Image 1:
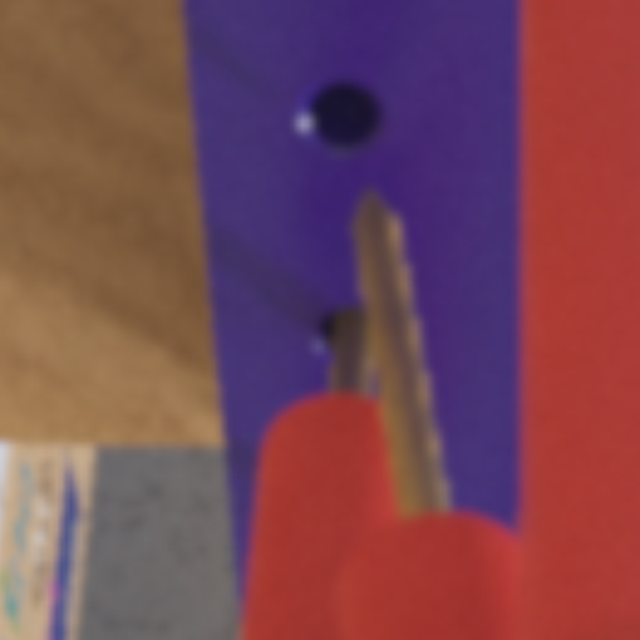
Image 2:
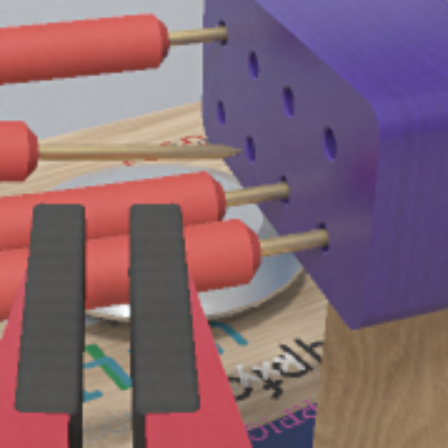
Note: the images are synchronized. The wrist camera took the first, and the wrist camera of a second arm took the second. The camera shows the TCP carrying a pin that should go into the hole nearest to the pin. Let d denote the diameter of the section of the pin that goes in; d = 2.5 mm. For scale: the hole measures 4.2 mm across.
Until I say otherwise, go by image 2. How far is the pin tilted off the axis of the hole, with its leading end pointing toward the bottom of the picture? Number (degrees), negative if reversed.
6.7
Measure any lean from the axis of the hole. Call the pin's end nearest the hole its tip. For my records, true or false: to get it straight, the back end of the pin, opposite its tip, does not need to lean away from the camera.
False
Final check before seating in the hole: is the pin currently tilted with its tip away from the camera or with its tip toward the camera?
It is tilted with its tip 3.4° away from the camera.
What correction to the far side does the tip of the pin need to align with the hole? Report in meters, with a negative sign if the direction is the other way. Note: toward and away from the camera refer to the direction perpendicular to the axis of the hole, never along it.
0.003
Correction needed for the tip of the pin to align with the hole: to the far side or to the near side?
Far side
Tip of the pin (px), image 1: [368, 190]
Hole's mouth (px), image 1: [342, 118]
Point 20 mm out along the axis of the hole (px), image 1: [324, 316]
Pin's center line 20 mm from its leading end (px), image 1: [403, 392]
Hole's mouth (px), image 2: [250, 149]
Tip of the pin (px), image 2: [242, 151]
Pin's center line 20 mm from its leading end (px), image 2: [124, 152]
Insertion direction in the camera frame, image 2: [0.97, -0.08, 0.22]
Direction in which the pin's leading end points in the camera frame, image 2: [0.97, 0.04, 0.26]
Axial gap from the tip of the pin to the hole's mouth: 0.002 m
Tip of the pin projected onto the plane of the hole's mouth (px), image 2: [257, 149]
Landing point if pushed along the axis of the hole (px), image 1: [370, 167]
